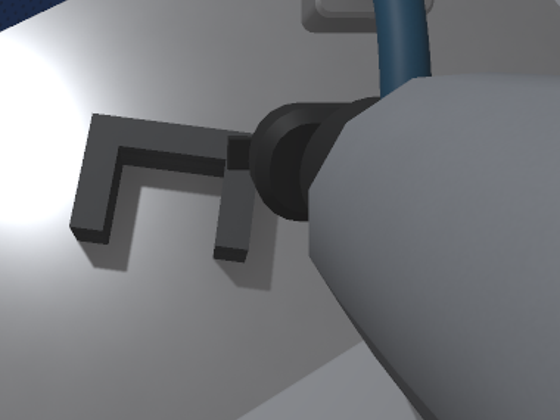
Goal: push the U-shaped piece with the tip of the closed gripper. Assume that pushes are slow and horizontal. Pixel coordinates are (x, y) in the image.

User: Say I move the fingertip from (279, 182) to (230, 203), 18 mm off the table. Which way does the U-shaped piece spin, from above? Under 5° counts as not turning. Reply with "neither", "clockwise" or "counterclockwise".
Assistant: clockwise
